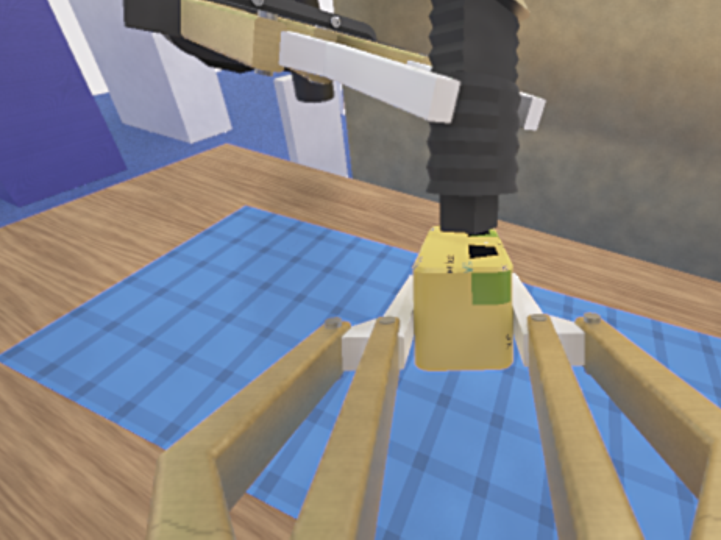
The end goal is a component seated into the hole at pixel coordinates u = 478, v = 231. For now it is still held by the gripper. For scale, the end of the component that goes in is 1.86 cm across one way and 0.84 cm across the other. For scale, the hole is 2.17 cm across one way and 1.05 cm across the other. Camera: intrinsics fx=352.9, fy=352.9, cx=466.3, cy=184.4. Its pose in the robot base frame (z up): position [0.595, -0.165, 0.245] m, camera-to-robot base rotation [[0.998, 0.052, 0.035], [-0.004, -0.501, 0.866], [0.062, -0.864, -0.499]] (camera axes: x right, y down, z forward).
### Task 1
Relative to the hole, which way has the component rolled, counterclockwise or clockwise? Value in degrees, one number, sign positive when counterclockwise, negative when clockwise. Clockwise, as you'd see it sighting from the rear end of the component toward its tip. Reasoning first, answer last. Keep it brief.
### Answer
Across its tip, its midline runs from [460, 227] to [485, 231]
Matched to the hole, that would run from [458, 228] to [488, 229]
So it's rolled about 36° clockwise
Final answer: -36
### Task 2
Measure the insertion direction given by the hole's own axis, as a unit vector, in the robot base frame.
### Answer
[0.07, -0.44, -0.90]
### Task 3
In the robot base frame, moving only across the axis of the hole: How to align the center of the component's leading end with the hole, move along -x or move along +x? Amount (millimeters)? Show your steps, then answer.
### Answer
Move right ≈ 1.7 mm, along [1.00, -0.02, 0.08]
Move farther from the camera ≈ 67.5 mm, along [0.06, 0.90, -0.44]
x: 1.7 × 1.0 + 67.5 × 0.06 = 5.8 mm
Final answer: +x, 5.8 mm
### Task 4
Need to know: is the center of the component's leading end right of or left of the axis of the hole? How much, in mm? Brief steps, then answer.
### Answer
Tip at [473, 229], hole at [478, 231]
Gap along the axis ≈ 14.7 mm
Pushed straight in, it lands at [473, 282]
Its miss has a component of 4.7 px left
Scale that way ≈ 2.73 px/mm
Offset = 4.7 / 2.73 = 1.7 mm
Final answer: left, 1.7 mm
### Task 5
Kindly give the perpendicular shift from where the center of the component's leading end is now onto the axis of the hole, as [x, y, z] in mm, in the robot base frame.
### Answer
[5.5, 60.6, -29.2]
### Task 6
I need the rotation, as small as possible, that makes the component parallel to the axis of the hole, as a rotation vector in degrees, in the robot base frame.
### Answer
[0, -2, 1]
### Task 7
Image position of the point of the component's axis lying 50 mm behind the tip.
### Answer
[478, 37]
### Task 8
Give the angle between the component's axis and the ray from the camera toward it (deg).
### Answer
79°
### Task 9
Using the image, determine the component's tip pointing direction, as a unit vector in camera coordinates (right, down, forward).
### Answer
[-0.02, 1.00, 0.06]
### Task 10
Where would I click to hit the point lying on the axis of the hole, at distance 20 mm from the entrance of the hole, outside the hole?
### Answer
[477, 188]
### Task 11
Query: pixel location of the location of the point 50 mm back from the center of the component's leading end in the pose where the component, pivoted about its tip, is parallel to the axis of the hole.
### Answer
[471, 37]
